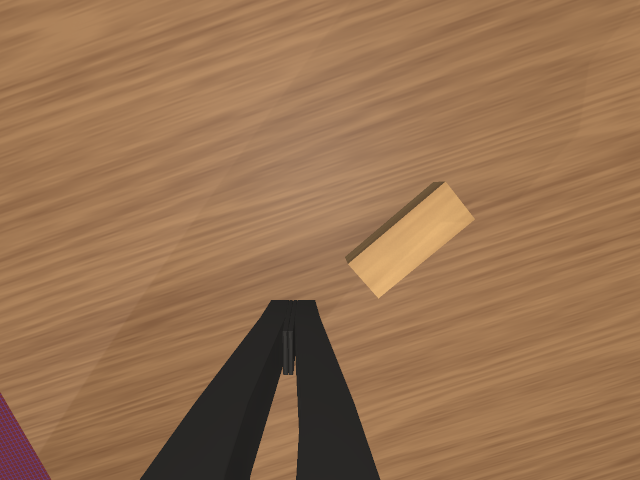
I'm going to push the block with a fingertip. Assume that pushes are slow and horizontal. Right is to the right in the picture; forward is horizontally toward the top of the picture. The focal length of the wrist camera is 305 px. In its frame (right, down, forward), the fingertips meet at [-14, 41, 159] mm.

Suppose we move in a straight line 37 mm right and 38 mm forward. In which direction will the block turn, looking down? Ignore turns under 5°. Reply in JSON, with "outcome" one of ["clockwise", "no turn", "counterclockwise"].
{"outcome": "clockwise"}

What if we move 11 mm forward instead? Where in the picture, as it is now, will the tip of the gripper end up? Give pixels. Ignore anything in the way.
[292, 296]
